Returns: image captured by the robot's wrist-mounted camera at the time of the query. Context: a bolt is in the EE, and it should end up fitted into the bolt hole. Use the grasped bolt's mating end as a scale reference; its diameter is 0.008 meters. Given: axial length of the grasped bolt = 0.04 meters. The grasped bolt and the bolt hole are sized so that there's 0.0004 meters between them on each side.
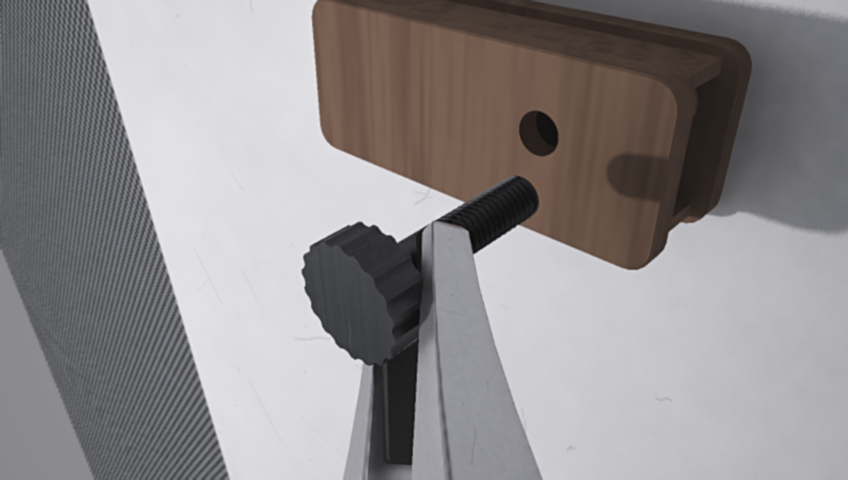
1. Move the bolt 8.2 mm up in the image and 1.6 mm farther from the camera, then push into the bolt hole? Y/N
Yes. It's already straight, so go ahead.
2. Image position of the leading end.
(521, 196)
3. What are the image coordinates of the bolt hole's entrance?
(538, 133)
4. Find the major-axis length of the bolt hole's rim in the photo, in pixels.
48 px
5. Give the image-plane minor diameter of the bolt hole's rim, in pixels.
38 px
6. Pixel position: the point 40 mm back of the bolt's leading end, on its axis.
(346, 305)
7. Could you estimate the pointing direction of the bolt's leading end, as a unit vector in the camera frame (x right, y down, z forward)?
[0.69, -0.41, 0.60]
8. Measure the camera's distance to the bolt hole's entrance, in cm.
13.5 cm
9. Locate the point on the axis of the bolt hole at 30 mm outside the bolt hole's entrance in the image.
(429, 189)
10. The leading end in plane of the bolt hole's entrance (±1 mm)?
No
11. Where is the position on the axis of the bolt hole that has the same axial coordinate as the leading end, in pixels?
(492, 157)
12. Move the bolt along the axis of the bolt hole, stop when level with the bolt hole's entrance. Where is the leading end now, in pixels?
(565, 169)
